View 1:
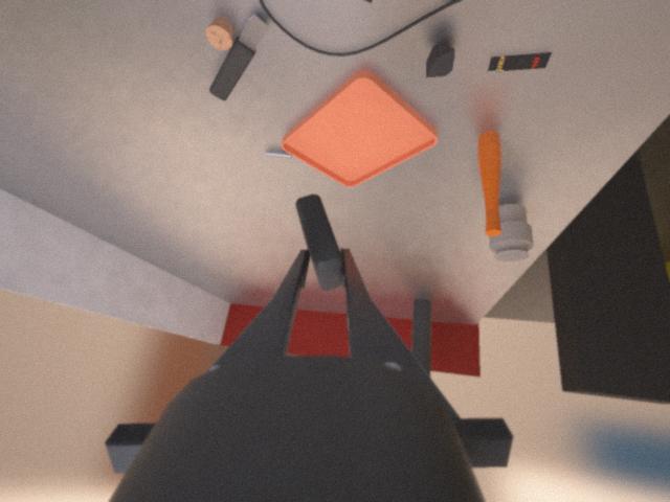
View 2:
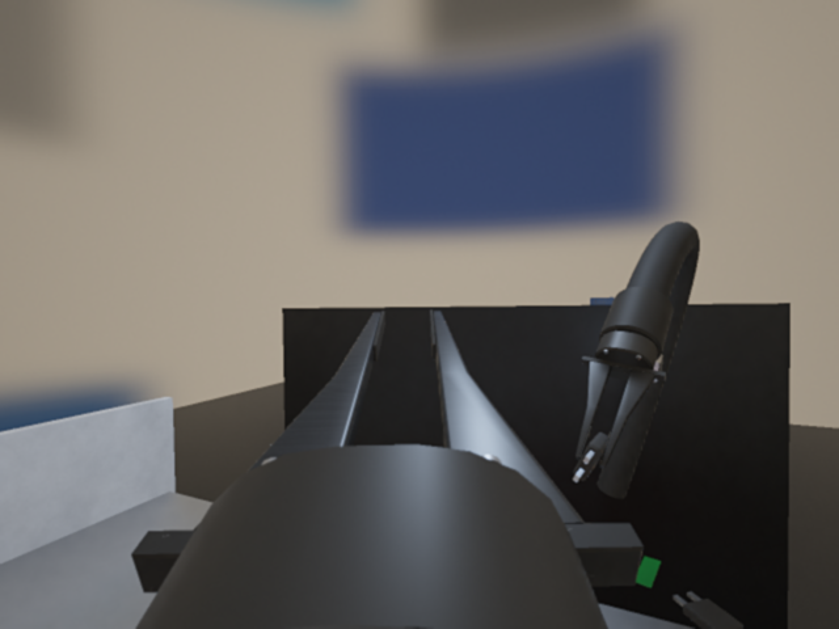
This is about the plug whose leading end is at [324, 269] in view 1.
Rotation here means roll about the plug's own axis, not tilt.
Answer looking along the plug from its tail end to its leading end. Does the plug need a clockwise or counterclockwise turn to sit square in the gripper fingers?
clockwise
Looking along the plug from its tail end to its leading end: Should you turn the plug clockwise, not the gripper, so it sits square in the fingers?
yes
